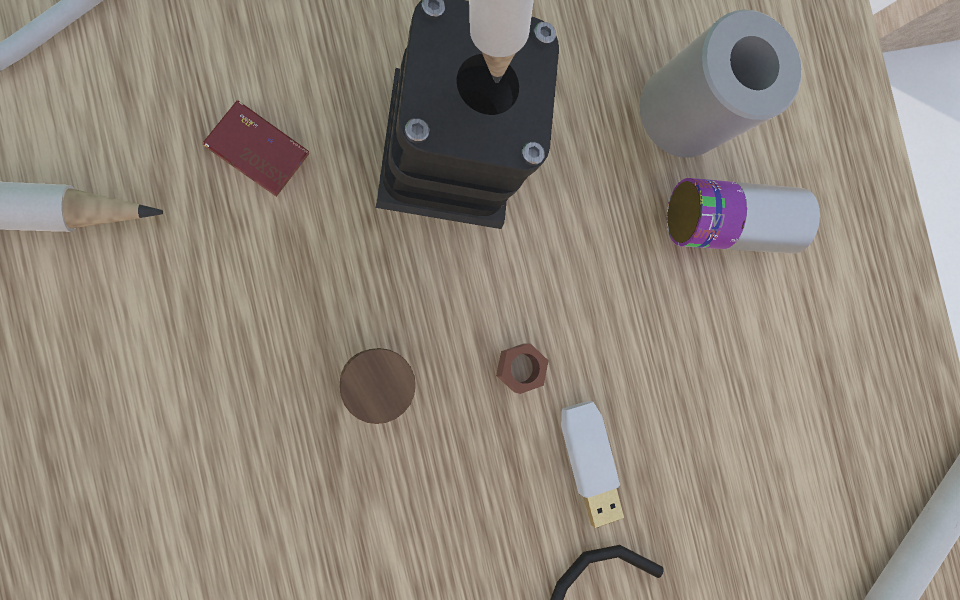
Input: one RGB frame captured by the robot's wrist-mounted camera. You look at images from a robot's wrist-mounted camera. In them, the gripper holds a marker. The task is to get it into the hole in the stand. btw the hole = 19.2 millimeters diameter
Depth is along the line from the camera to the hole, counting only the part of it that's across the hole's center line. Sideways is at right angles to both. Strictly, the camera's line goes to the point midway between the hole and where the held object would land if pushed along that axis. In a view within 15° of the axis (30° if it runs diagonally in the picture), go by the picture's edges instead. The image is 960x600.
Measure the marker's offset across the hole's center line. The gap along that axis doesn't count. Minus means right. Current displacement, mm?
-2 mm
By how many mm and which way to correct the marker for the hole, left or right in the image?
2 mm left
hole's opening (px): (488, 84)
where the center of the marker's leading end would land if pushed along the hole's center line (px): (492, 88)
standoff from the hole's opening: 5 mm
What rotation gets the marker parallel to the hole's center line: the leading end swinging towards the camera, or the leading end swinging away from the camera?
towards
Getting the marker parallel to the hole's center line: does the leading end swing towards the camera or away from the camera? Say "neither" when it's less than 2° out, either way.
towards
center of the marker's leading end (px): (496, 80)
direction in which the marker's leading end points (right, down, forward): [0.00, 0.14, 0.99]
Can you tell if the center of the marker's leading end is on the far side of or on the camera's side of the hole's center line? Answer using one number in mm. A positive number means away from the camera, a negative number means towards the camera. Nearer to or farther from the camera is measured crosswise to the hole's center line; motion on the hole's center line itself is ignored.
-1
